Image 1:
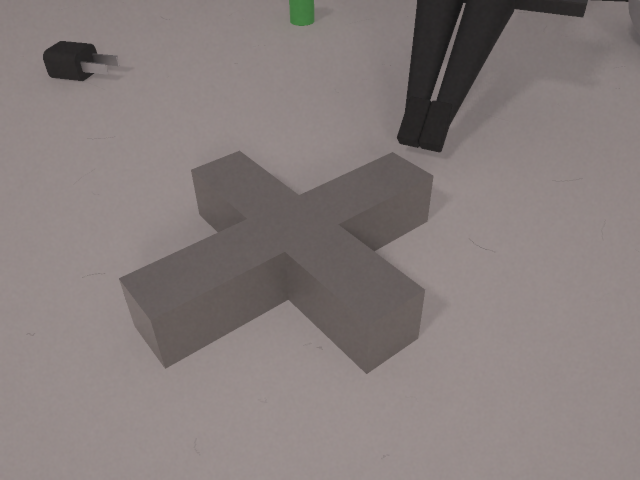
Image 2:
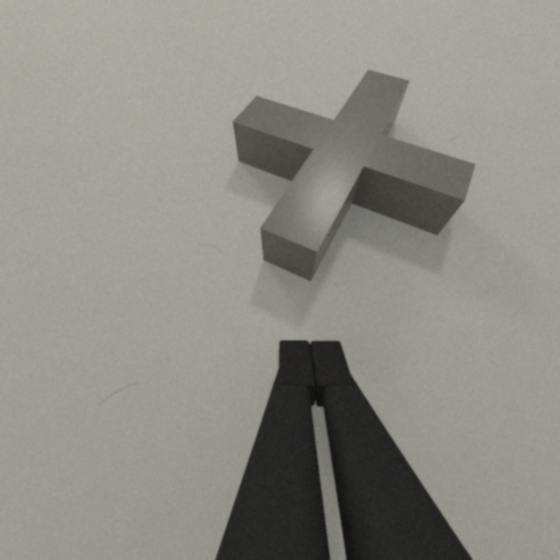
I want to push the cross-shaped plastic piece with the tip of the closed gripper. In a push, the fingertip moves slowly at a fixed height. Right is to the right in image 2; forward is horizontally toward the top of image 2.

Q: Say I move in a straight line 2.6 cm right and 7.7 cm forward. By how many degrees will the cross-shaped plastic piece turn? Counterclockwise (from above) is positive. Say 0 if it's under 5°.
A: 0

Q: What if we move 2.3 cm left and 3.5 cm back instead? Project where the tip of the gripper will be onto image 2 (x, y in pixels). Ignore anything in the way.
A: (237, 469)

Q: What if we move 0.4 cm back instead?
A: (309, 361)
